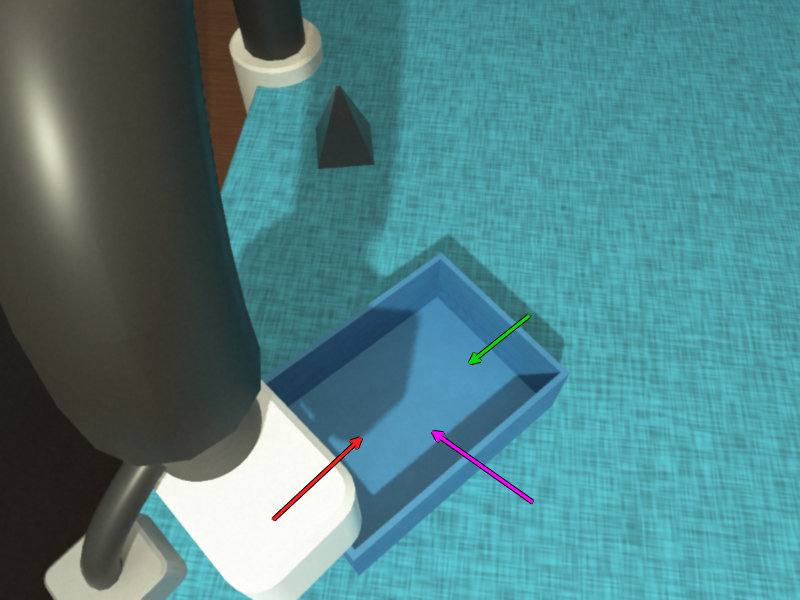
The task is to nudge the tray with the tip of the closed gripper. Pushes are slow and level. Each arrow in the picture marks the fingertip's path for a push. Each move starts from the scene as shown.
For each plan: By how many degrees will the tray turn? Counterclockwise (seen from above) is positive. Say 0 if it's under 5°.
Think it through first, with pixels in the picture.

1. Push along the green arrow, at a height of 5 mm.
Center of mass: (402, 407)
Path: (528, 316) to (470, 362)
Looking along the push, its line passes 1 mm left of the center of mass.
That leaves almost no lever to turn it.
Answer: 0

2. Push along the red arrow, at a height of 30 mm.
Center of mass: (402, 407)
Path: (274, 518) to (359, 439)
Looking along the push, its line passes 1 mm left of the center of mass.
That leaves almost no lever to turn it.
Answer: 0
